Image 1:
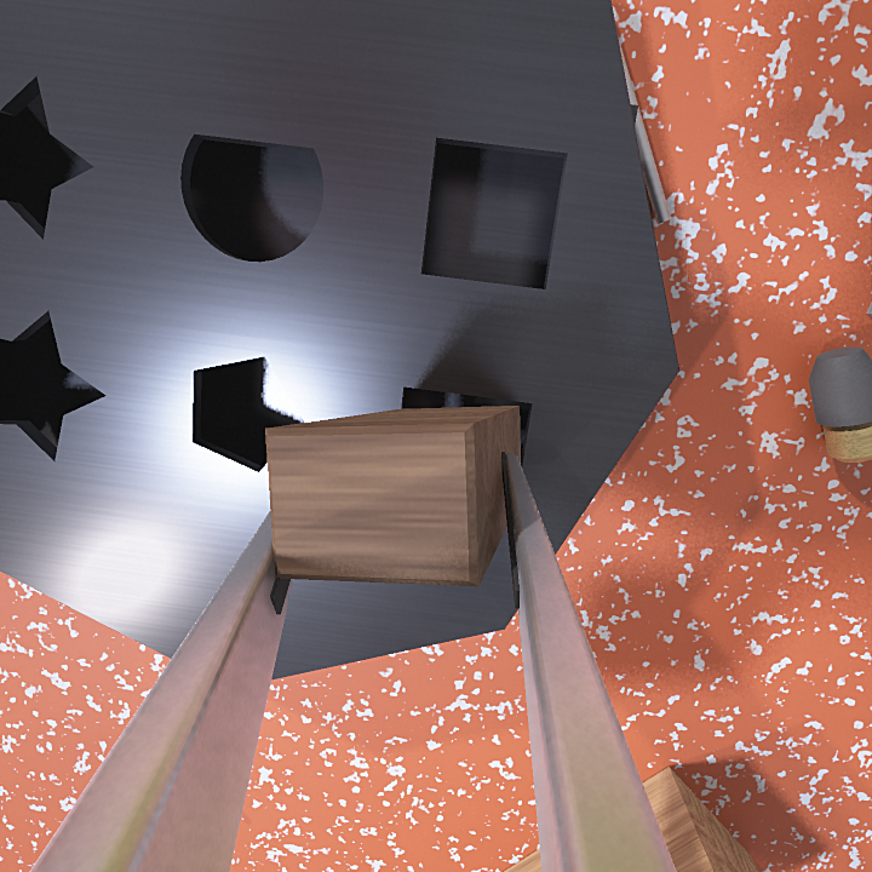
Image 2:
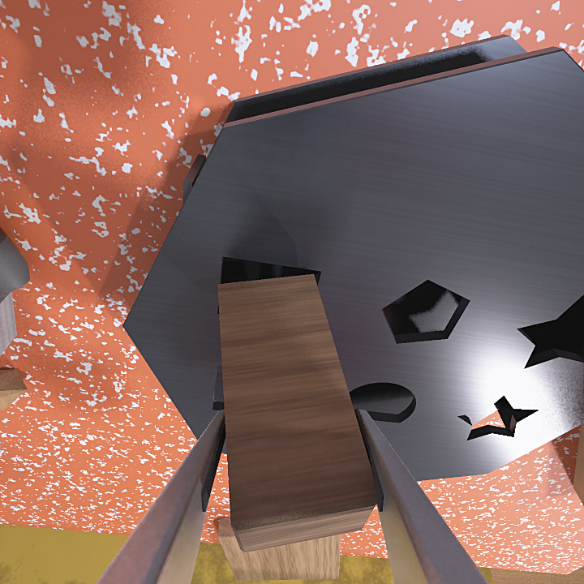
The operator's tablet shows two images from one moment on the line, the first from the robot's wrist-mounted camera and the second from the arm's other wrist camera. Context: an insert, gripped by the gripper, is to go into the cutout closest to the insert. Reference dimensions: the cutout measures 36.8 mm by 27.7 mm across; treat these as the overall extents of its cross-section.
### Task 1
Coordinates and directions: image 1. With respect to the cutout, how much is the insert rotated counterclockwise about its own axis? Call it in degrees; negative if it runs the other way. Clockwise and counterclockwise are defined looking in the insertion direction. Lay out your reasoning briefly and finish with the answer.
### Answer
Across its leading end, its midline runs from (459, 411) to (461, 490)
Matched to the cutout, that would run from (466, 411) to (454, 489)
So it's rolled about 10° counterclockwise
So: 10
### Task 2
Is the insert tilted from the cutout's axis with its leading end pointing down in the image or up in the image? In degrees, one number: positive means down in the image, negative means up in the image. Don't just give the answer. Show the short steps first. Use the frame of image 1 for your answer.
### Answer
Leading end at (460, 451)
50 mm back along its center line: (412, 479)
If it were straight, that would be at (456, 514)
The difference has a component of 32.6 px up in the image
At about 4.8 px/mm, that's 32.6 / 4.8 = 6.8 mm
Its back end leans asin(6.8 / 50) = 8° that way, so its leading end points down in the image
So: 8
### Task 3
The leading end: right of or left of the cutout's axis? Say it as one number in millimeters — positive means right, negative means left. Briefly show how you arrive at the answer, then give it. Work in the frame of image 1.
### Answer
Leading end at (460, 451), cutout at (461, 442)
Gap along the axis ≈ 5.8 mm
Pushed straight in, it lands at (460, 446)
Its miss has a component of 0.8 px left
Scale that way ≈ 3.46 px/mm
Offset = 0.8 / 3.46 = 0.2 mm
So: -0.2
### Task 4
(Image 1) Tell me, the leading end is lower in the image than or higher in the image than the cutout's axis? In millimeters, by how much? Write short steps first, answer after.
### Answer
Leading end at (460, 451), cutout at (461, 442)
Gap along the axis ≈ 5.8 mm
Pushed straight in, it lands at (460, 446)
Its miss has a component of 4.0 px down in the image
Scale that way ≈ 3.36 px/mm
Offset = 4.0 / 3.36 = 1.2 mm
So: lower, 1.2 mm
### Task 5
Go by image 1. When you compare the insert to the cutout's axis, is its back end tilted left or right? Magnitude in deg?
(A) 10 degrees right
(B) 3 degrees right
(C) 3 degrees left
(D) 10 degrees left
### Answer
D
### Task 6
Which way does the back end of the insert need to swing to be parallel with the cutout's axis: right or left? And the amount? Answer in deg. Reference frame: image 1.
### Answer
right, 10 degrees
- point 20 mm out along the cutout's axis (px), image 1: (460, 460)
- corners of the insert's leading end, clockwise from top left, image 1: (404, 413), (515, 409), (517, 490), (408, 490)
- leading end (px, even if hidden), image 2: (267, 300)
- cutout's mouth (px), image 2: (267, 293)
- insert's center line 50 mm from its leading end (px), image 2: (288, 426)
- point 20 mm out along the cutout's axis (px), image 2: (264, 328)
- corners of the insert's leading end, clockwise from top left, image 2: (221, 283), (309, 274), (307, 314), (228, 324)
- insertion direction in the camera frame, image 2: [0.00, -0.62, 0.78]
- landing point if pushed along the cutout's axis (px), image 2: (267, 290)
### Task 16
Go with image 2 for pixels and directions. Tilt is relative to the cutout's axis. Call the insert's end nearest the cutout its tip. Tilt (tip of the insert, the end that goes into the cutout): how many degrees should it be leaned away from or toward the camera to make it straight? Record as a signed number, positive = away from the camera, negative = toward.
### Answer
7°
